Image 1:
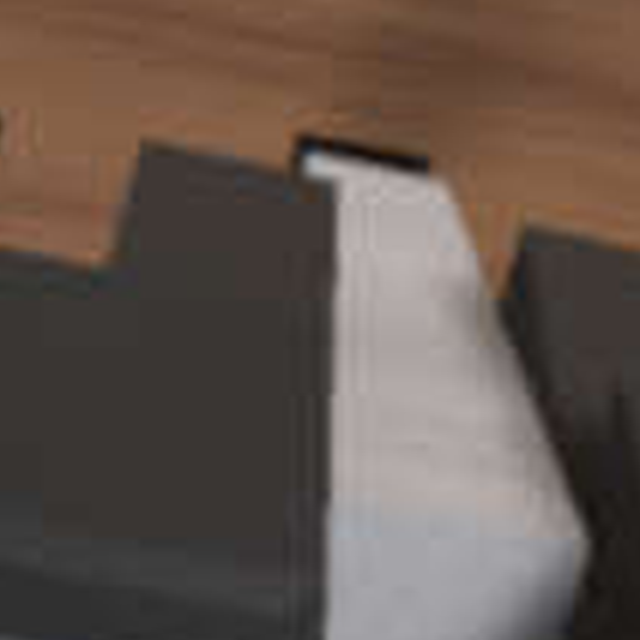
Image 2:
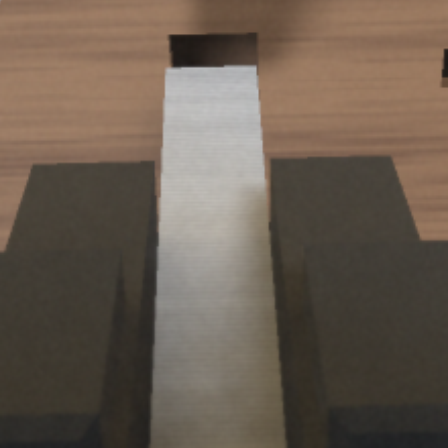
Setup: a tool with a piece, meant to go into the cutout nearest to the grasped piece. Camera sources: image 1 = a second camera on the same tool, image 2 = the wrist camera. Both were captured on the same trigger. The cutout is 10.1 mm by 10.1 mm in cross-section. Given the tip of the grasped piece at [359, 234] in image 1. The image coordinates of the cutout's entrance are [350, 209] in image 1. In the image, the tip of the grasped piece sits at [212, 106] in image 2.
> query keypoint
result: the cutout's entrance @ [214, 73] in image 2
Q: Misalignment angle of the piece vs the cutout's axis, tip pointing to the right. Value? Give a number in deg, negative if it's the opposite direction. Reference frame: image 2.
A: -3
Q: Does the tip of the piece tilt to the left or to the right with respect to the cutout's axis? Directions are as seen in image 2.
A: left
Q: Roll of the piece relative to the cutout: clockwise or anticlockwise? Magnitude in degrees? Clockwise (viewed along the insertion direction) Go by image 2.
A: clockwise, 2°
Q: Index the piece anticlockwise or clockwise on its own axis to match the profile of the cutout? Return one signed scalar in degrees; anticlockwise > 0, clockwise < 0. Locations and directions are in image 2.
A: 2
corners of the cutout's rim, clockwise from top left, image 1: [296, 131], [432, 156], [403, 286], [269, 262]
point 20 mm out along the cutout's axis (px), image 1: [378, 284]
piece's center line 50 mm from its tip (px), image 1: [407, 506]
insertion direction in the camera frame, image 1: [-0.11, -0.35, 0.93]
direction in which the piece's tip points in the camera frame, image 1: [-0.06, -0.34, 0.94]
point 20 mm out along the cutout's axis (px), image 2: [207, 172]
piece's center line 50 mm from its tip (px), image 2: [218, 446]
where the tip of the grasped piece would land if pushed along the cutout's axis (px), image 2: [214, 73]
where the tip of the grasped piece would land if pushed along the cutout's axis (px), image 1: [350, 210]
